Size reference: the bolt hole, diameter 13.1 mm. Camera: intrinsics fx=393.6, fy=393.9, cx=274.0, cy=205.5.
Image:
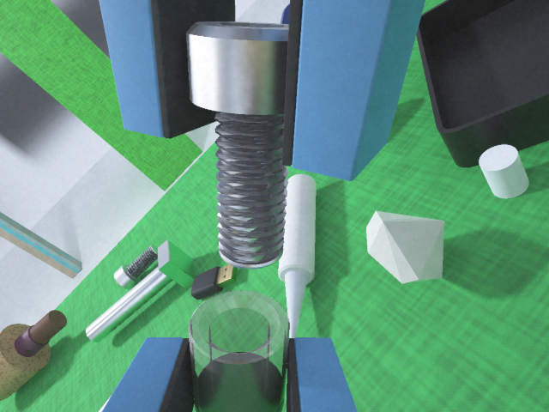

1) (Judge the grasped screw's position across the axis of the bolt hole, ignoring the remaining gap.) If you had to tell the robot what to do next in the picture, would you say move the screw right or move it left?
I'd say move it left.
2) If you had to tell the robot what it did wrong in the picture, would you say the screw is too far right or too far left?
I'd say it's too far right.
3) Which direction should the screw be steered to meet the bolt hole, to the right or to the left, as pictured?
It should be steered to the left.
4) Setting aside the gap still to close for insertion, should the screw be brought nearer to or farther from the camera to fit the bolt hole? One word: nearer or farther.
farther
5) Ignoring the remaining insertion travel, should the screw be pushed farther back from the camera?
Yes.
